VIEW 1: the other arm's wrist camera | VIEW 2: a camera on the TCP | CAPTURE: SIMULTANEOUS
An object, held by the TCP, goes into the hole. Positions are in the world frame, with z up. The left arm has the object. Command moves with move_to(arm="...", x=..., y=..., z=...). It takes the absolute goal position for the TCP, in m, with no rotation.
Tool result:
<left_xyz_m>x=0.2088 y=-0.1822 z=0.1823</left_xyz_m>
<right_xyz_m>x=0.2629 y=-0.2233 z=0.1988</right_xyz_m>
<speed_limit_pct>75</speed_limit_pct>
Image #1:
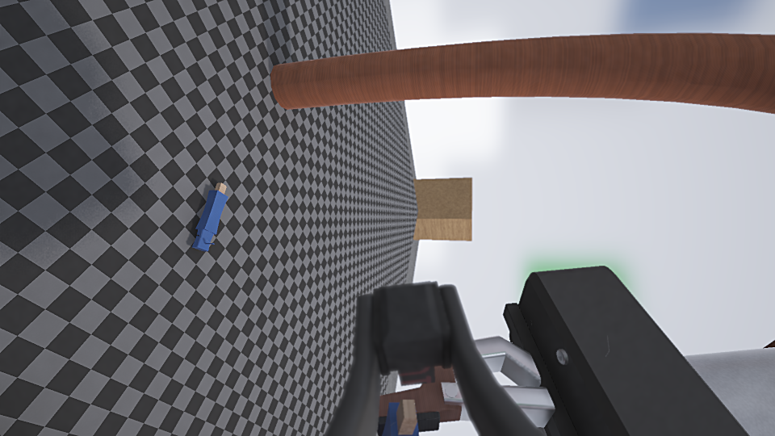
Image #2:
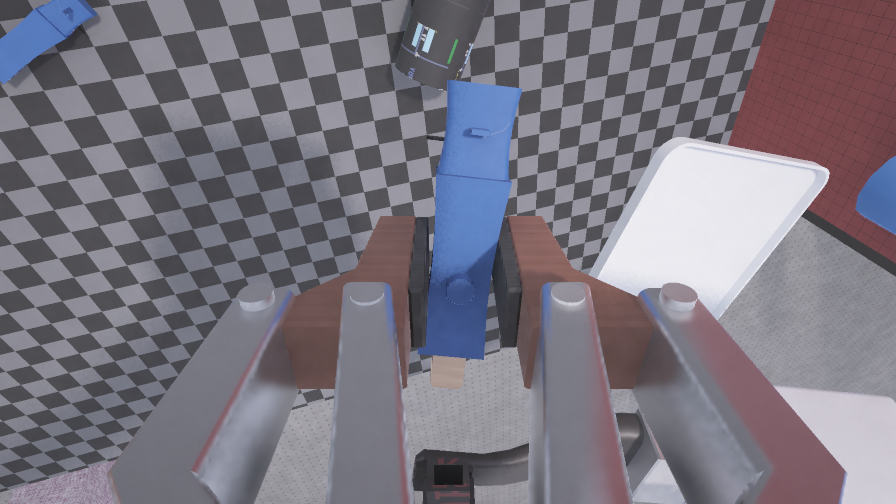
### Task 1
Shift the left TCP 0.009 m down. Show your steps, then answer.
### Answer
Now at x=0.2088 y=-0.1822 z=0.1823
Move by x=0.0000 y=0.0000 z=-0.0090
x: 0.2088 + 0.0000 = 0.2088
y: -0.1822 + 0.0000 = -0.1822
z: 0.1823 - 0.0090 = 0.1733
Answer: move_to(arm="left", x=0.2088, y=-0.1822, z=0.1733)
